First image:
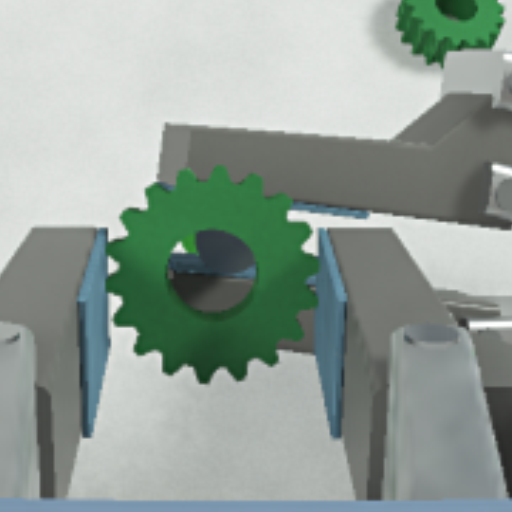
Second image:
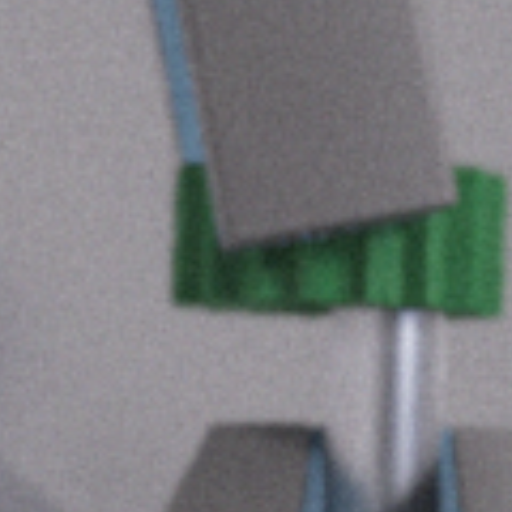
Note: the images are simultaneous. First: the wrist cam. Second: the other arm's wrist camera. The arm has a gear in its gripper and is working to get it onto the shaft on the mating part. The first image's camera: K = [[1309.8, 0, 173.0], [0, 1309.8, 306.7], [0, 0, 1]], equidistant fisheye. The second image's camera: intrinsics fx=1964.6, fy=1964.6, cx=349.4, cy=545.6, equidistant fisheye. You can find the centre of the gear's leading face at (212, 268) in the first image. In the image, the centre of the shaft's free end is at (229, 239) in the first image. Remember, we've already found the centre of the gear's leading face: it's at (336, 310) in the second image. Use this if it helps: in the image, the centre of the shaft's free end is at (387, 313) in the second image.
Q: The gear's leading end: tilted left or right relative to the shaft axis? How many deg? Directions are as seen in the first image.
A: 0°
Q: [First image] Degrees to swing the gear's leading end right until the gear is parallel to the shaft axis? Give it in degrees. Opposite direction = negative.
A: 0
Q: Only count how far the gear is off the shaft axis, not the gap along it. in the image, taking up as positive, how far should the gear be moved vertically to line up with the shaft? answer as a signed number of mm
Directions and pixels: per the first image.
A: +3.5 mm
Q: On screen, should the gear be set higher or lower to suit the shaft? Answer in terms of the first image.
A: higher
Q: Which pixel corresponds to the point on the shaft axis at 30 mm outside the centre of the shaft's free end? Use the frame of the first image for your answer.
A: (233, 258)
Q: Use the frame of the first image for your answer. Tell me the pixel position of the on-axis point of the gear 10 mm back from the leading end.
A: (212, 276)
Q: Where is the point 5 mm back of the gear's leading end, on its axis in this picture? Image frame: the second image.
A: (339, 242)
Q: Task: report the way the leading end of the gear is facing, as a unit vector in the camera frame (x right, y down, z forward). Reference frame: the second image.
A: [-0.03, 1.00, 0.06]
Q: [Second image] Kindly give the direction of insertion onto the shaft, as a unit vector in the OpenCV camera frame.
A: [-0.03, 1.00, 0.06]
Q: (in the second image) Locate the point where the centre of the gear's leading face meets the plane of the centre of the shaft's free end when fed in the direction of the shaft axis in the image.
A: (336, 312)
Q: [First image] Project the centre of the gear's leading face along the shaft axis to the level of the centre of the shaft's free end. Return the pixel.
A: (212, 268)
